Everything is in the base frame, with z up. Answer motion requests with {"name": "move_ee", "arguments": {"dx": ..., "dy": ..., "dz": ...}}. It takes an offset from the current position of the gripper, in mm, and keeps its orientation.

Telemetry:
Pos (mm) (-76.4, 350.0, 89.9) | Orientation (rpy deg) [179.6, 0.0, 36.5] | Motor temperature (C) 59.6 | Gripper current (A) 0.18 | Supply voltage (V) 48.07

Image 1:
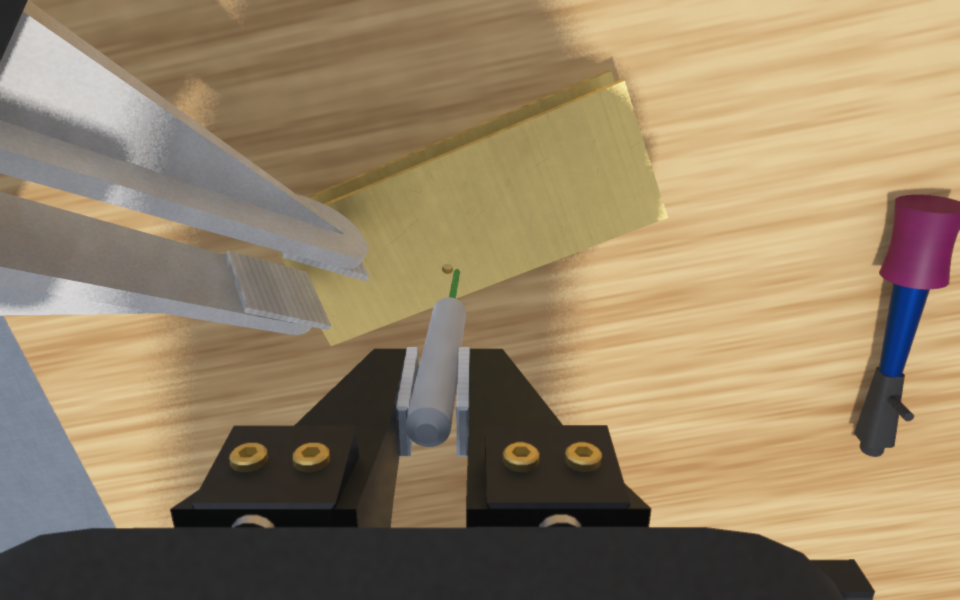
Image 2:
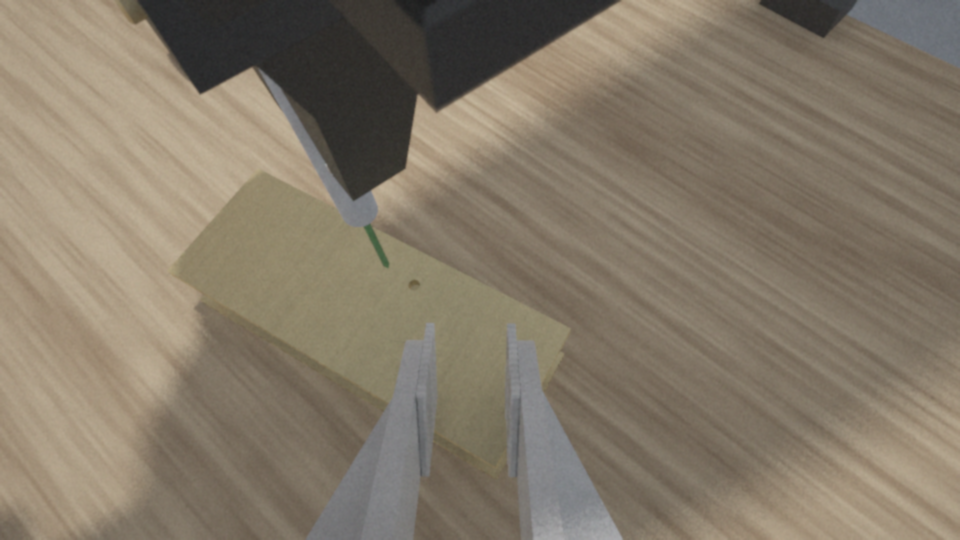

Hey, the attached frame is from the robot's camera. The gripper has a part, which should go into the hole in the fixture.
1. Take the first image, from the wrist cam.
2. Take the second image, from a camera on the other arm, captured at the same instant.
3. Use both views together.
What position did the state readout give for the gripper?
(-76.4, 350.0, 89.9)
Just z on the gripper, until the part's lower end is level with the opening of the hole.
{"name": "move_ee", "arguments": {"dx": 0.0, "dy": 0.0, "dz": -10.7}}
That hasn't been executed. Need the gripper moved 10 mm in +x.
{"name": "move_ee", "arguments": {"dx": 10.0, "dy": 0.0, "dz": 0.0}}
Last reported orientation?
[179.6, 0.0, 36.5]
